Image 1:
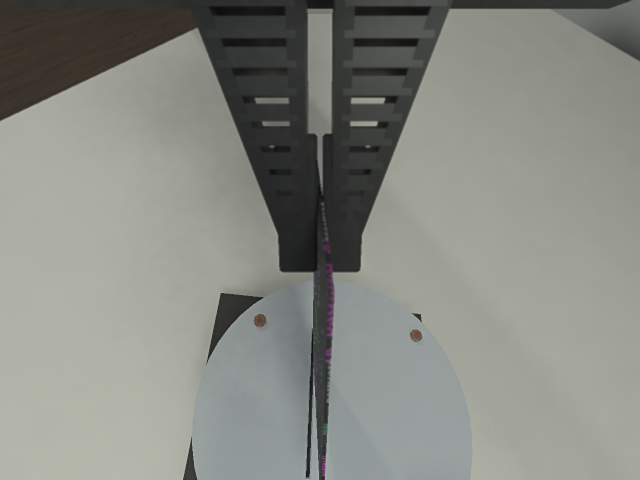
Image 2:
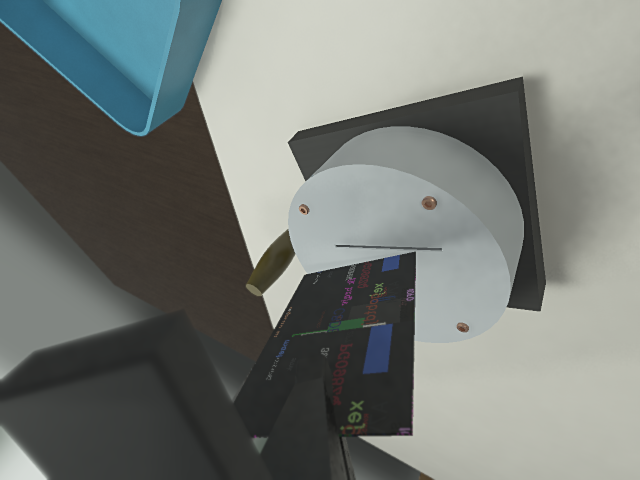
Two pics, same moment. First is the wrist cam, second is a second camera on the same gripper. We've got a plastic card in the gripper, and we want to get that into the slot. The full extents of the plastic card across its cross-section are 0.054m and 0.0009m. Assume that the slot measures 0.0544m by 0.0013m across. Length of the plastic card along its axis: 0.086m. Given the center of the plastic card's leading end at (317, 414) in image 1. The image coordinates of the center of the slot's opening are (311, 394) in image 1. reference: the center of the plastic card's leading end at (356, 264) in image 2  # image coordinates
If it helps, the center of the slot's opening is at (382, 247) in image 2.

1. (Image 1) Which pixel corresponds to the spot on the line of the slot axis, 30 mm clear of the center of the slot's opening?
(327, 379)
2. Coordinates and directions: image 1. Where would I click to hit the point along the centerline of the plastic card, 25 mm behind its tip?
(318, 372)
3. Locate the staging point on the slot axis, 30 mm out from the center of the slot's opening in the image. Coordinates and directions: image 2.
(354, 293)
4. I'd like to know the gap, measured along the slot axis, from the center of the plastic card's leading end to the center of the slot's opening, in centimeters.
1.18
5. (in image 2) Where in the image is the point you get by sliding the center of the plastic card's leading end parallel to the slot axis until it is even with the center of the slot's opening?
(367, 248)
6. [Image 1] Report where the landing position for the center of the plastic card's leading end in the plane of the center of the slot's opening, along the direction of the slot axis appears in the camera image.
(311, 418)
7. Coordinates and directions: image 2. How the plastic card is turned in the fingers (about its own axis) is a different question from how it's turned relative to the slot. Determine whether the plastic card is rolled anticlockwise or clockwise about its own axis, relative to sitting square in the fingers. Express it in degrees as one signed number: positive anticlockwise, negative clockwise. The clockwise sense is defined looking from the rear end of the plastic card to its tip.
3.2
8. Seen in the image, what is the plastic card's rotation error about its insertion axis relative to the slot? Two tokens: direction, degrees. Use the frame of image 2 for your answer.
anticlockwise 2.6
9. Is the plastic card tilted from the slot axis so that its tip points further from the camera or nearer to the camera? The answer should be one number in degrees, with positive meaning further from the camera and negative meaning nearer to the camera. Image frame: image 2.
22.2
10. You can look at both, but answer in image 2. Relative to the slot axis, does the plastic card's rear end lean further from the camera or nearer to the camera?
nearer
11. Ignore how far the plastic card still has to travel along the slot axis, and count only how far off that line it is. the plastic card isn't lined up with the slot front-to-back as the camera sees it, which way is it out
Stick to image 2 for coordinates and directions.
back, away from the camera
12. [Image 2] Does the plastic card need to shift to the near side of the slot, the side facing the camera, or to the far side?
near
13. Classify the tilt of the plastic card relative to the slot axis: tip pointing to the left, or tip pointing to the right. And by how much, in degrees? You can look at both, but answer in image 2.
8.7° left
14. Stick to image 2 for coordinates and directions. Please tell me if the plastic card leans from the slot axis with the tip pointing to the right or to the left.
left
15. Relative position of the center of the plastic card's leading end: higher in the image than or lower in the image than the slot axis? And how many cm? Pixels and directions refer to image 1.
0.84 cm lower
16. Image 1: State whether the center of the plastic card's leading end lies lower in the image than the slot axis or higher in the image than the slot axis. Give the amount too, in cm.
0.84 cm lower
